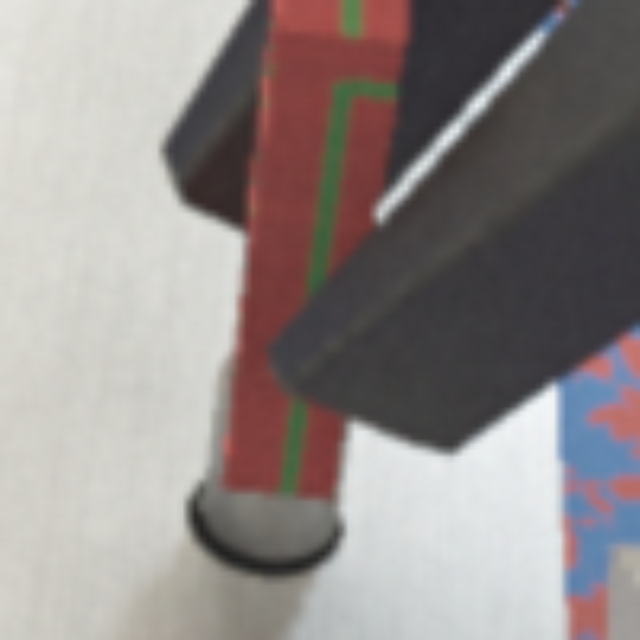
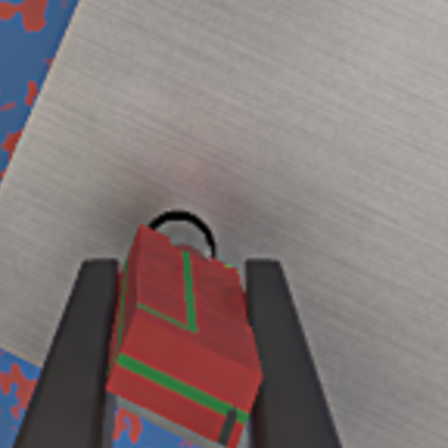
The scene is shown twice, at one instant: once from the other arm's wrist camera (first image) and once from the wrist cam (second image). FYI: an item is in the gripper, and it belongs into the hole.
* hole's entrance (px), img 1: (264, 519)
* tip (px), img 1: (269, 515)
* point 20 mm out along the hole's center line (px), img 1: (312, 262)
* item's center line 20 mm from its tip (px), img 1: (305, 249)
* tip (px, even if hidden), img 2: (177, 256)
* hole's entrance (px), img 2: (177, 253)
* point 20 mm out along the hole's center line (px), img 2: (172, 313)
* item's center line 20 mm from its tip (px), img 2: (180, 312)
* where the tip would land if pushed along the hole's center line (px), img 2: (177, 255)
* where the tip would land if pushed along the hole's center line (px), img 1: (269, 519)
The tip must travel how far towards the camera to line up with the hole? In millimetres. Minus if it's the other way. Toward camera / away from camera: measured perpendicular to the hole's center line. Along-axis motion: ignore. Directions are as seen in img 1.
0
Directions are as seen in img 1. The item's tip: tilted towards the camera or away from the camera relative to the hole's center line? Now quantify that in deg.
1 degree towards
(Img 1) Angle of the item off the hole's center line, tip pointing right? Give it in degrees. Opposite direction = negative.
+2
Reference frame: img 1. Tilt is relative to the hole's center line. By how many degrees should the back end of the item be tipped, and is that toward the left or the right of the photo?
2°, toward the right.
